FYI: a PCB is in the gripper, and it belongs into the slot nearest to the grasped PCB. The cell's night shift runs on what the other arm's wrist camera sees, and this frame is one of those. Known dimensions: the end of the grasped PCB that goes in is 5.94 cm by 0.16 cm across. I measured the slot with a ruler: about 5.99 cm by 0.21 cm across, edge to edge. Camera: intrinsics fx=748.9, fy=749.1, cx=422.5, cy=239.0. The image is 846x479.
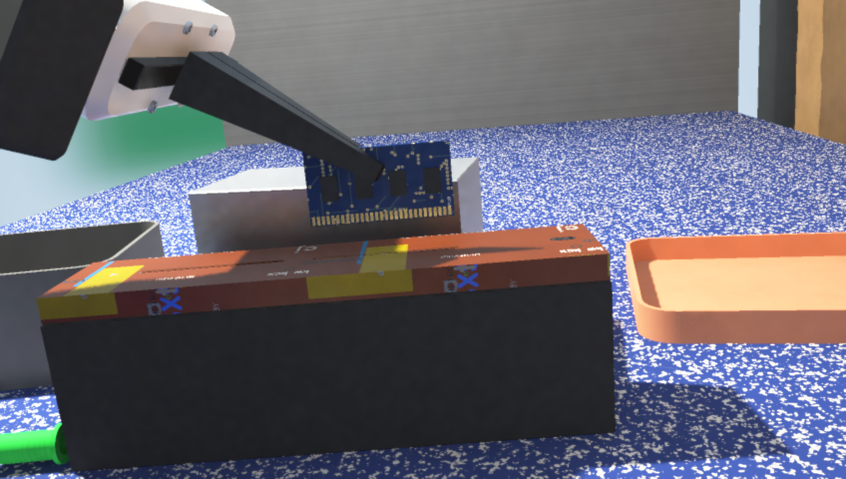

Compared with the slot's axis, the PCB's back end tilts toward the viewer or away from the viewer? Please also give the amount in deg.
away, 1 degree
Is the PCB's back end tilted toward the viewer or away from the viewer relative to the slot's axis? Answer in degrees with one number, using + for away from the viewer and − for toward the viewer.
+1
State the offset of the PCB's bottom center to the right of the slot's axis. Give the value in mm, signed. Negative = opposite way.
0
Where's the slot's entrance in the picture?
(386, 252)
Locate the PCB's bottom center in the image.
(382, 220)
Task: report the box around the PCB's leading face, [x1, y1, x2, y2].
[313, 214, 452, 226]
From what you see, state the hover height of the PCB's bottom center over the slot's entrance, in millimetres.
14 mm
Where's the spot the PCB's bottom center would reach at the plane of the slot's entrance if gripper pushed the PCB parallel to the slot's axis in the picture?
(386, 252)
